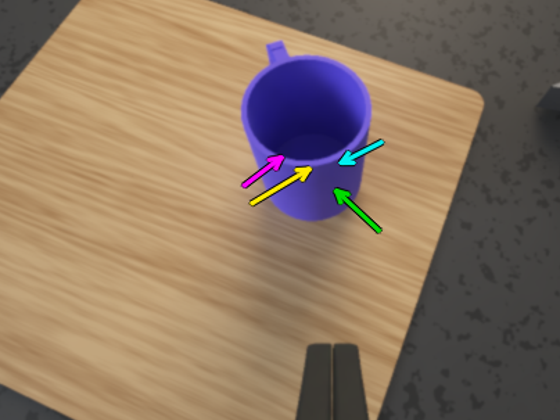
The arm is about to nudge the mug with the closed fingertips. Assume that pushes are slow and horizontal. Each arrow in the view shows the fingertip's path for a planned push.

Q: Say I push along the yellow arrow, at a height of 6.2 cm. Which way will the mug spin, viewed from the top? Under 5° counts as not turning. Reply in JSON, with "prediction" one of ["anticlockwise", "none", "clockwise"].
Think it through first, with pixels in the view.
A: The push goes from (252, 203) to (309, 169).
In the view, it goes mostly right.
The center of mass is at (307, 144). Projected to the push's height, it's at (306, 130).
The push's line passes below the center of mass.
Pushing right, below the center of mass, turns it counterclockwise.
Answer: {"prediction": "anticlockwise"}
